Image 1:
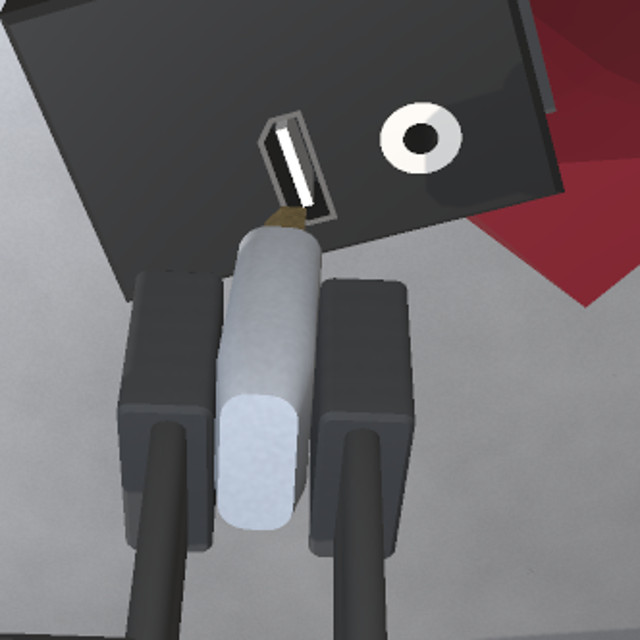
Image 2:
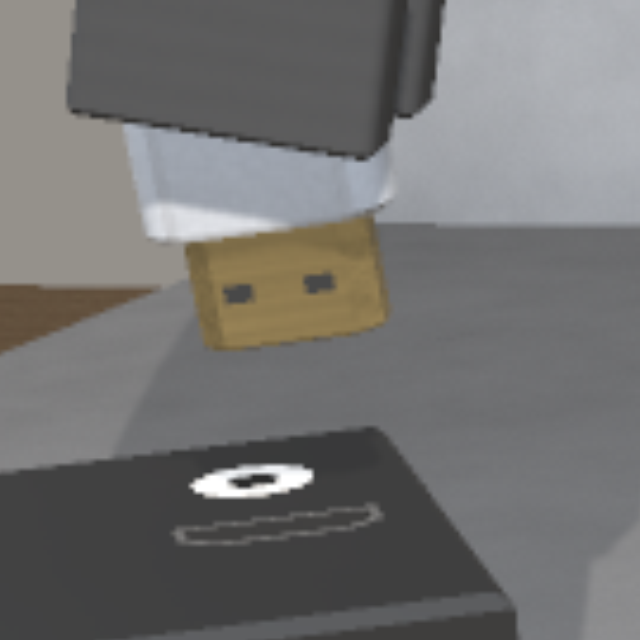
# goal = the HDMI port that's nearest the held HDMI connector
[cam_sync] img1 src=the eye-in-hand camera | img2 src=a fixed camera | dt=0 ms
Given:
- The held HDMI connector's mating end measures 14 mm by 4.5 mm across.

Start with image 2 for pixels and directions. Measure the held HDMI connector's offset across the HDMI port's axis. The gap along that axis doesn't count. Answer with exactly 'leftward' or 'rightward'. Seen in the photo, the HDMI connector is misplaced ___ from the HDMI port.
rightward

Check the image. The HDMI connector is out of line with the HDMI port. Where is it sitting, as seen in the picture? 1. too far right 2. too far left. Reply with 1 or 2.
1

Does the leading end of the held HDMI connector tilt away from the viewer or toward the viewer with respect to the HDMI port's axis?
away

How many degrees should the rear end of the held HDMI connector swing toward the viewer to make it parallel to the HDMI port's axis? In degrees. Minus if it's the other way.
-1.7

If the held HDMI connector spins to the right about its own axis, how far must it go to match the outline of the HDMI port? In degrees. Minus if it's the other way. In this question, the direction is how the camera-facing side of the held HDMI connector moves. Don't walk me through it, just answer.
19.6

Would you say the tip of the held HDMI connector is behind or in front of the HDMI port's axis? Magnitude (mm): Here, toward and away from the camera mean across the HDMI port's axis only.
in front, 1.7 mm

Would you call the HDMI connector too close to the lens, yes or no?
Yes
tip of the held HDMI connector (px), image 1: [283, 261]
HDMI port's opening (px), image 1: [294, 171]
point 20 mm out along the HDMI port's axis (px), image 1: [293, 265]
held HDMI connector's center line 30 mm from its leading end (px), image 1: [262, 421]
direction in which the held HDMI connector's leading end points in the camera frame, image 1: [0.05, -0.39, 0.92]
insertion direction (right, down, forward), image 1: [0.01, -0.47, 0.88]
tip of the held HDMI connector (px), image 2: [296, 336]
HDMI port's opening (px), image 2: [279, 527]
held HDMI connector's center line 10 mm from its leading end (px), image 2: [270, 206]
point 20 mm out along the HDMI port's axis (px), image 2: [253, 268]
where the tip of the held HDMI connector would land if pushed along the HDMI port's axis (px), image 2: [315, 529]
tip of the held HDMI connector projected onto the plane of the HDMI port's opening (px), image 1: [285, 192]
